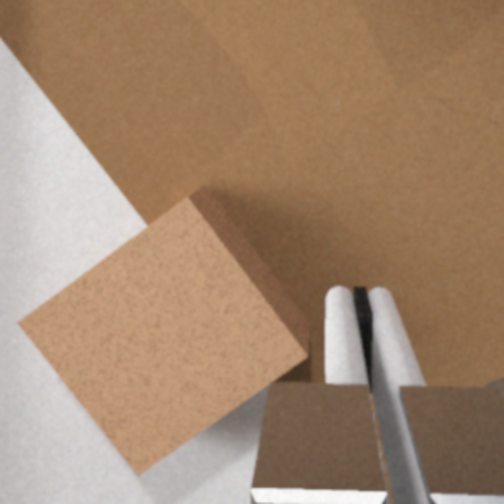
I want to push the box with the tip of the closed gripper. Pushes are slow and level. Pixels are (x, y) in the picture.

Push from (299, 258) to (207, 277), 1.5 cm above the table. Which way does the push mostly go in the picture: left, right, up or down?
left

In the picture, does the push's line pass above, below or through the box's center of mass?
Above it

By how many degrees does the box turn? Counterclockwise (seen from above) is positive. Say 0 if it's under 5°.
10
